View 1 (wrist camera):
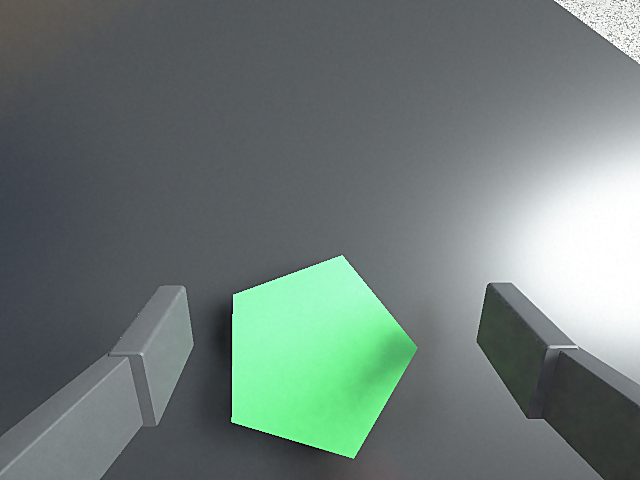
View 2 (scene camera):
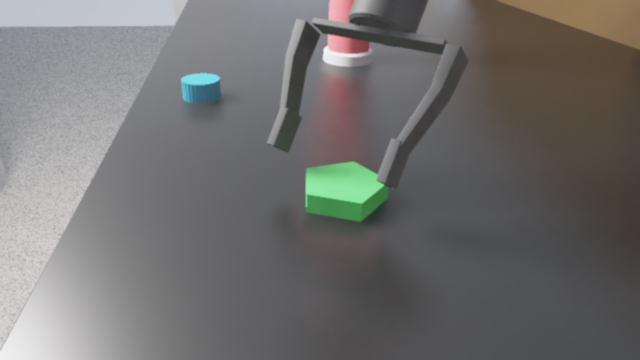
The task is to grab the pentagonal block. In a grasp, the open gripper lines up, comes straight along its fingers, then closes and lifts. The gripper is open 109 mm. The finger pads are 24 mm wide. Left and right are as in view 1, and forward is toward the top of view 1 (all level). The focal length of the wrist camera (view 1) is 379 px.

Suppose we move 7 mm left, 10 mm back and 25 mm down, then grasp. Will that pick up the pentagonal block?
Yes.

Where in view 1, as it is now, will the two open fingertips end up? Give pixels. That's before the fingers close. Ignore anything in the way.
(189, 342) and (442, 338)

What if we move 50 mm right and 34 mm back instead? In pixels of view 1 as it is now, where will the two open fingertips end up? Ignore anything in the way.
(324, 413) and (626, 408)

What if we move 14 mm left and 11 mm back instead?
(149, 347) and (446, 343)
